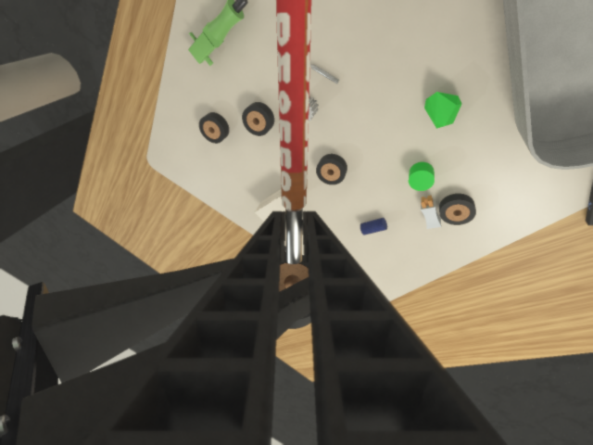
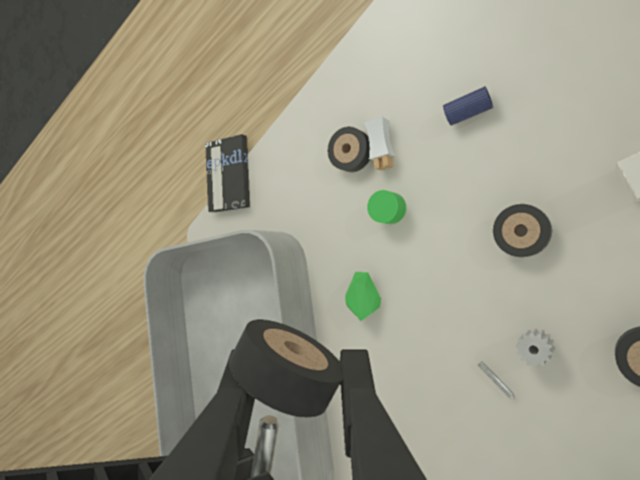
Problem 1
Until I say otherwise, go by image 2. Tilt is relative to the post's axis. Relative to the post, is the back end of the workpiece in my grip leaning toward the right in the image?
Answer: Yes
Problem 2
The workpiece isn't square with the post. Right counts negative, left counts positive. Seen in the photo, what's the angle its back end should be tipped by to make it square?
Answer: 17°
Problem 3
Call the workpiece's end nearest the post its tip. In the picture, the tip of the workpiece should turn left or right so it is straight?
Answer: right
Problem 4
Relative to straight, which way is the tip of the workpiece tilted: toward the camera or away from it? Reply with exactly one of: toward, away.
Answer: toward
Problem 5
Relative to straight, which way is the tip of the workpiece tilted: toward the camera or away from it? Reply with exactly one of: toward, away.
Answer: toward
